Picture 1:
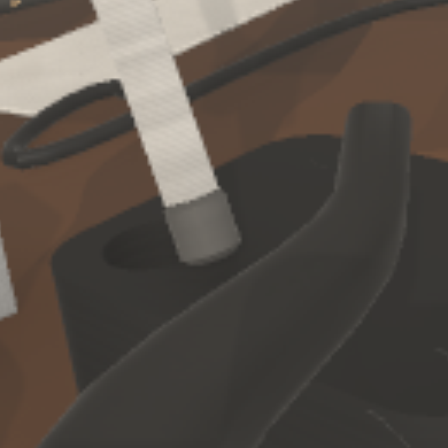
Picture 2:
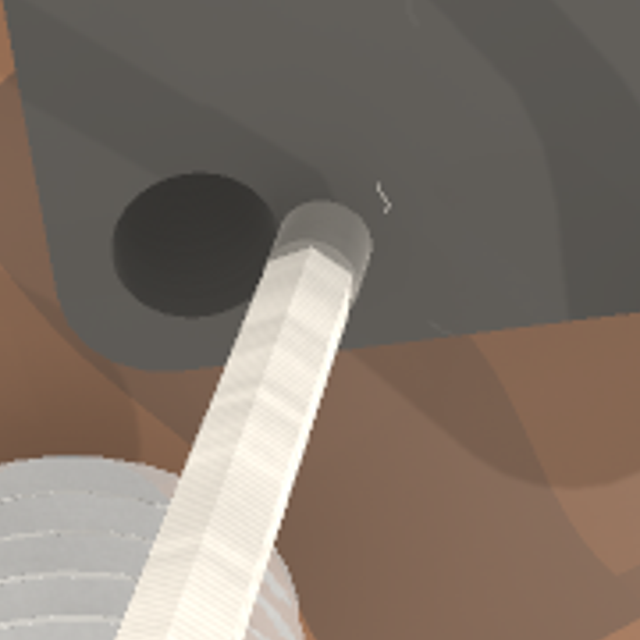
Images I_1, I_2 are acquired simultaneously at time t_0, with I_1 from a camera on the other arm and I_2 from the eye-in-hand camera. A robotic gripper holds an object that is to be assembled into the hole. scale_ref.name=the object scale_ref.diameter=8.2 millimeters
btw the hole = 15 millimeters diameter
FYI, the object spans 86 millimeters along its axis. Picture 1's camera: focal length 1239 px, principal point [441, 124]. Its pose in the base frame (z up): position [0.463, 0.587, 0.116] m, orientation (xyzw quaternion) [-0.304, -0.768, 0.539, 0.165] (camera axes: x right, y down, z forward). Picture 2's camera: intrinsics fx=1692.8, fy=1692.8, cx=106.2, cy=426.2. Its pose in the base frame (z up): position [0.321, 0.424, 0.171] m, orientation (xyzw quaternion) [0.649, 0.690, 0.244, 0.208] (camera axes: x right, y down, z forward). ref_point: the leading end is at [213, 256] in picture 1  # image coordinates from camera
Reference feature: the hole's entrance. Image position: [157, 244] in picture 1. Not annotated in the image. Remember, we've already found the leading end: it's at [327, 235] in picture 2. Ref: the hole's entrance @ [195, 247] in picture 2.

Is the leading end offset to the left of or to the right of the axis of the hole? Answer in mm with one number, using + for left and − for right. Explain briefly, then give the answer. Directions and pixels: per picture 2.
Leading end at [327, 235], hole at [195, 247]
Gap along the axis ≈ 1.1 mm
Pushed straight in, it lands at [325, 229]
Its miss has a component of 130.9 px right
Scale that way ≈ 11.36 px/mm
Offset = 130.9 / 11.36 = 11.5 mm
Answer: -11.5
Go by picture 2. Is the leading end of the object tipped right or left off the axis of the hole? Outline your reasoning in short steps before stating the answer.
Leading end at [327, 235]
50 mm back along its center line: [185, 625]
If it were straight, that would be at [430, 637]
The difference has a component of 238.1 px left
At about 15.43 px/mm, that's 238.1 / 15.43 = 15.4 mm
Its rear end leans asin(15.4 / 50) = 18° that way, so its leading end points right
Answer: Right
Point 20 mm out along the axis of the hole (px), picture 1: [133, 108]
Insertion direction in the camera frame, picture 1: [0.07, 0.93, 0.37]
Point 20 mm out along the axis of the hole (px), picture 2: [213, 379]
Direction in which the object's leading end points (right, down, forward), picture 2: [0.28, -0.60, 0.75]
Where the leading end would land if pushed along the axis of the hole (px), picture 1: [214, 263]
